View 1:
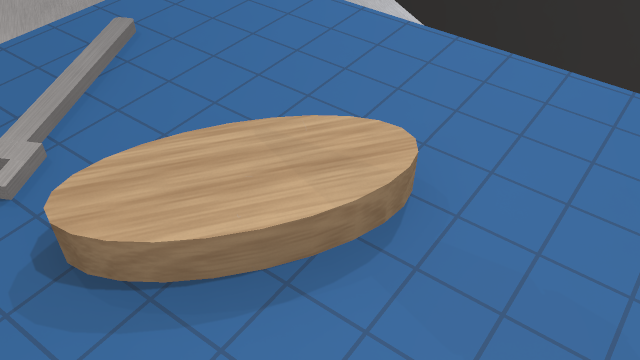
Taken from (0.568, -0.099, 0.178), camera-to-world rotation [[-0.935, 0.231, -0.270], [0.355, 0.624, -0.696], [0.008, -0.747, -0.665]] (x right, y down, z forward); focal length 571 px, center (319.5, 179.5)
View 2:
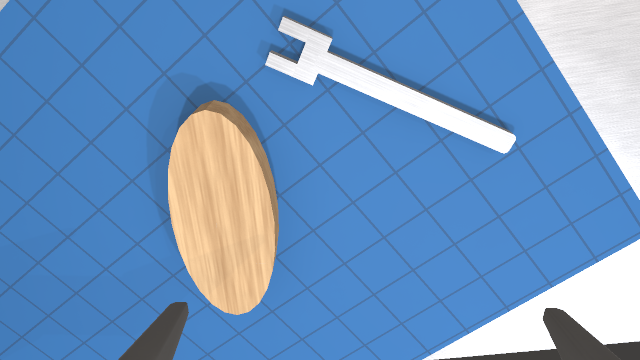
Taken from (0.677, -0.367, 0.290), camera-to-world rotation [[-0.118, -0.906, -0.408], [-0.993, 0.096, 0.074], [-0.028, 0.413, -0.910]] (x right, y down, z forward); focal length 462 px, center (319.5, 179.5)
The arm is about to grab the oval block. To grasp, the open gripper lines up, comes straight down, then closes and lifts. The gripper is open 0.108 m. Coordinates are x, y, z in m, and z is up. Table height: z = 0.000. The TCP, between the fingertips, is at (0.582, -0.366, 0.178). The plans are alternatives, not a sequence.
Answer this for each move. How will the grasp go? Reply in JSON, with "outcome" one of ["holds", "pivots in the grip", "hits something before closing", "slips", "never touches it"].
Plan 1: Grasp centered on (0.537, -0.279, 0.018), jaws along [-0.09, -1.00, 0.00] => {"outcome": "holds"}
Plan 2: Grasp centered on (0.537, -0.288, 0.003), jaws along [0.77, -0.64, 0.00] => {"outcome": "hits something before closing"}
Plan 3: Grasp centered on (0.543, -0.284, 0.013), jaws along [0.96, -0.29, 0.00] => {"outcome": "hits something before closing"}
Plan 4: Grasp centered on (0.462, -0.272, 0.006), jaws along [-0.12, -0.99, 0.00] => {"outcome": "slips"}
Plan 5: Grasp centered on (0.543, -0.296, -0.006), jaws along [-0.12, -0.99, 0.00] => {"outcome": "hits something before closing"}
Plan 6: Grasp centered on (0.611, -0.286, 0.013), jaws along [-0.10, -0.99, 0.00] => {"outcome": "slips"}
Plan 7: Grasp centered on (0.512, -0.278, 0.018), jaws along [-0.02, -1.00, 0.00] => {"outcome": "holds"}
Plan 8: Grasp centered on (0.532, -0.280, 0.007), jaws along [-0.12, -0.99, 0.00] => {"outcome": "holds"}
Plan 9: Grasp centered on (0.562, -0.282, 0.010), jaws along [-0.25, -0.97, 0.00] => {"outcome": "slips"}
